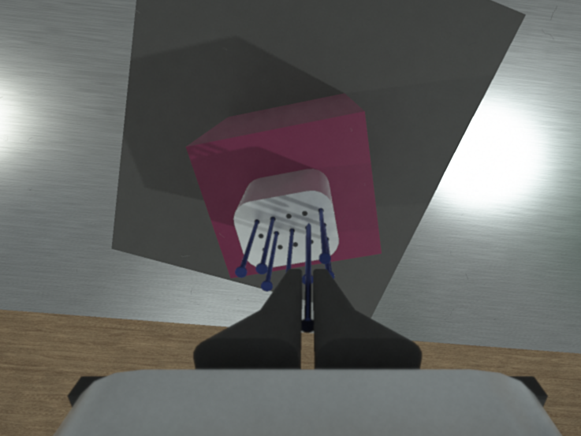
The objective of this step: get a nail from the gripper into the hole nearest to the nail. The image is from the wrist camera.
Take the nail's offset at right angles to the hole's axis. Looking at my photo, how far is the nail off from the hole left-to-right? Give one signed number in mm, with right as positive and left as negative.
+2.2 mm
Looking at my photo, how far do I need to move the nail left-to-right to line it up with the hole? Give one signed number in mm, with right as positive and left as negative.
-2.2 mm
